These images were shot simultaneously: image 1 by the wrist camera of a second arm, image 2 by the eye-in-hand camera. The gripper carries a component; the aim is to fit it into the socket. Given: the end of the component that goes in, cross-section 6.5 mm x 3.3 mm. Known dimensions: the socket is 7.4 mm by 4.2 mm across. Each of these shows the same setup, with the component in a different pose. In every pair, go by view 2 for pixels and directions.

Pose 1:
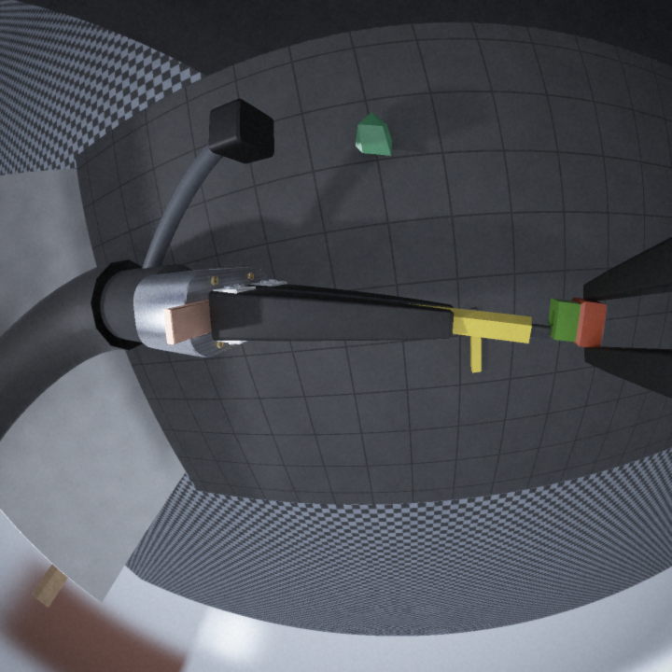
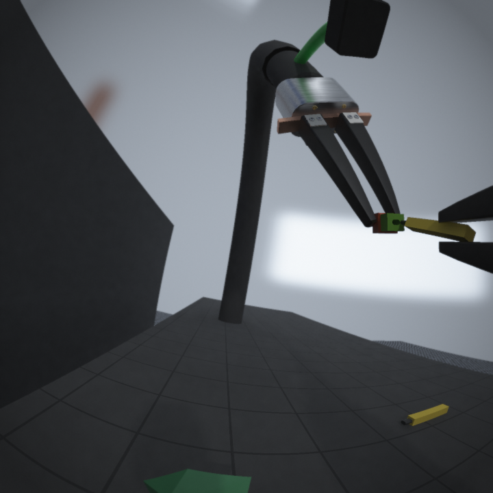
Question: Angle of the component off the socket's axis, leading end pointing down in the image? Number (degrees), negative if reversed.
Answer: -8

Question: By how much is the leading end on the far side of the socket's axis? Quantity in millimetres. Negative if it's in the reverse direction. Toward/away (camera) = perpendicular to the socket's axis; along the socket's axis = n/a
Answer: 6.5

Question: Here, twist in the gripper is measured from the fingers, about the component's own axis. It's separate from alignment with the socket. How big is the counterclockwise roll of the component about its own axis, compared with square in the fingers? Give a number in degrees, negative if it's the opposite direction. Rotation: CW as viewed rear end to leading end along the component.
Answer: -23

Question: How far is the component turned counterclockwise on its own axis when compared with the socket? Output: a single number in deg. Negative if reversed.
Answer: -23

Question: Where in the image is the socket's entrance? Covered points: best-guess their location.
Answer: (396, 222)

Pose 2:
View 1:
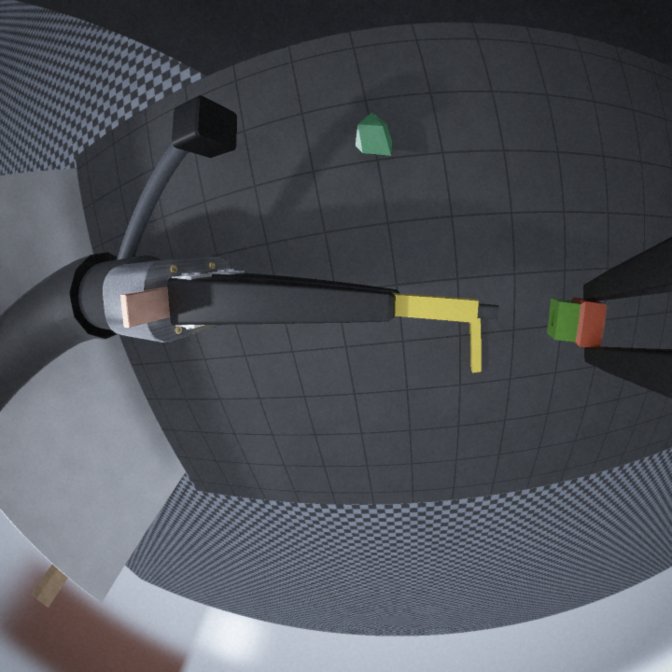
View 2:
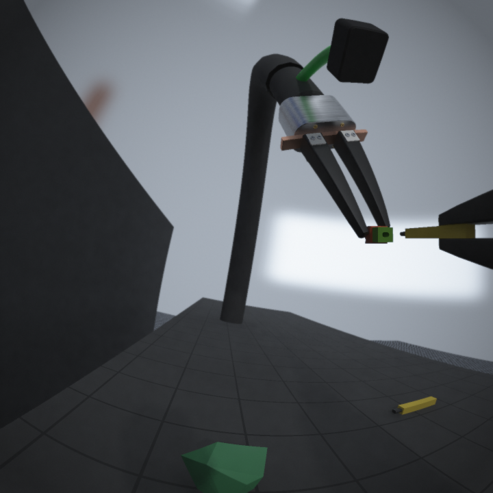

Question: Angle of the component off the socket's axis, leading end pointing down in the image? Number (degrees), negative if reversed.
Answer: 0

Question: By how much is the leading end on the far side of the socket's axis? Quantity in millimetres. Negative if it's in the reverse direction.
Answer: 0.0

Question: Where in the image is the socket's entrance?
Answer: (385, 234)

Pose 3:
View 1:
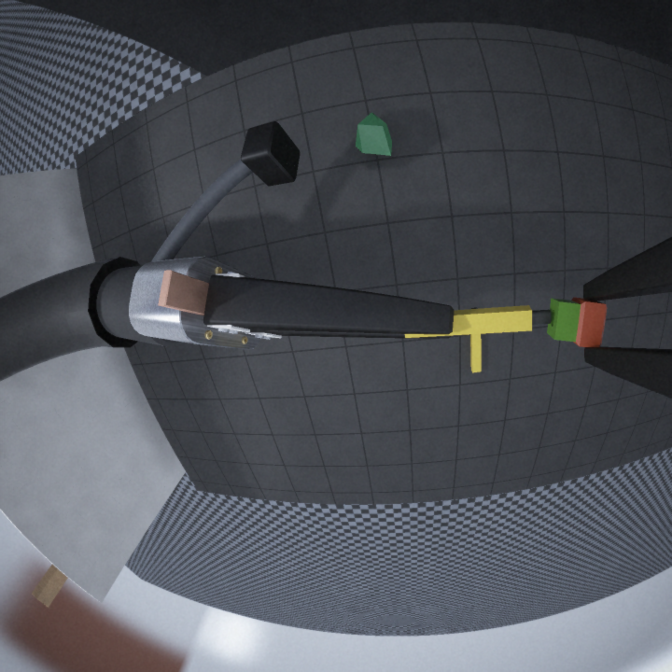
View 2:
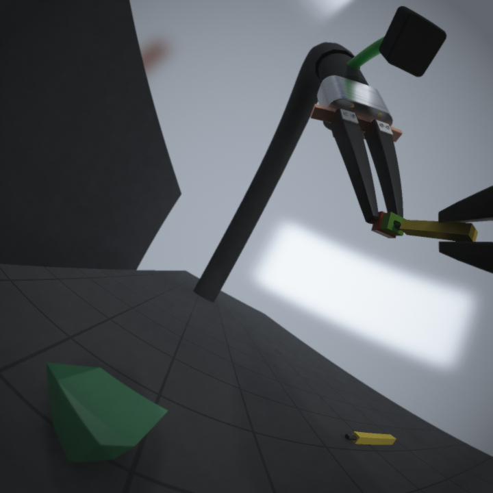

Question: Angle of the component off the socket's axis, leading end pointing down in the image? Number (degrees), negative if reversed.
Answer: -6

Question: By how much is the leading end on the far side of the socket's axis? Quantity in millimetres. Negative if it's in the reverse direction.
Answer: -1.2

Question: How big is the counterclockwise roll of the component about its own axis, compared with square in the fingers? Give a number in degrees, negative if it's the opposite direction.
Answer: -28

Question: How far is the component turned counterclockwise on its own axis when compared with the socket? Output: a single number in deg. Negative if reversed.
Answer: -10

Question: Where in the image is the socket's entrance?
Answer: (397, 223)

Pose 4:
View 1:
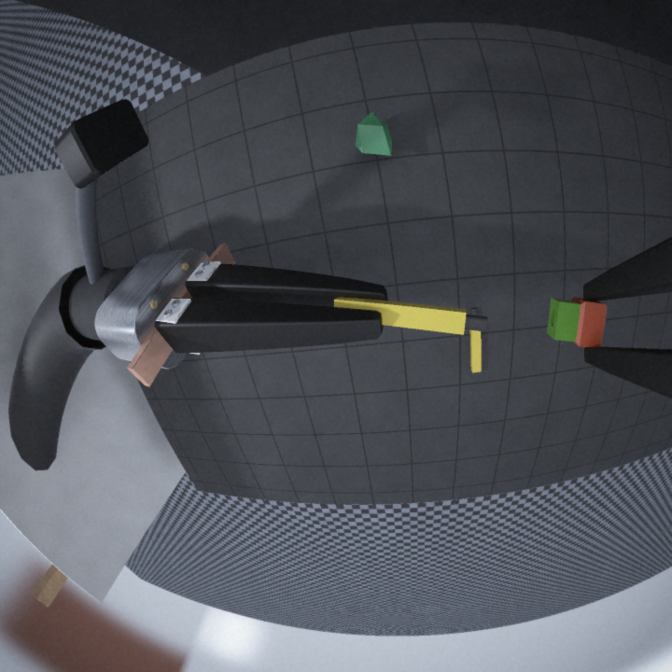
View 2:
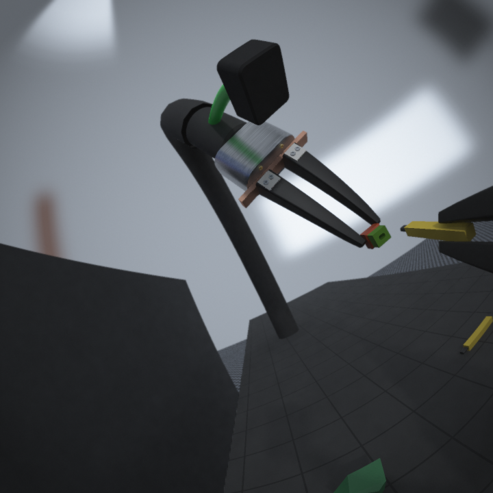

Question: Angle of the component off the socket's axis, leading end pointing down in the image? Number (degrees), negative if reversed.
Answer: -2

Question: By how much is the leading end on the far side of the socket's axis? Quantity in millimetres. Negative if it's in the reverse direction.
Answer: 1.0

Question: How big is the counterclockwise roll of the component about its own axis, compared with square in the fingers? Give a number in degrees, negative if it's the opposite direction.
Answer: 31

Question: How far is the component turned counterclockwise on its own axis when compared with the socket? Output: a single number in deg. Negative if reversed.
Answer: -4

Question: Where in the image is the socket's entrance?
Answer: (382, 236)
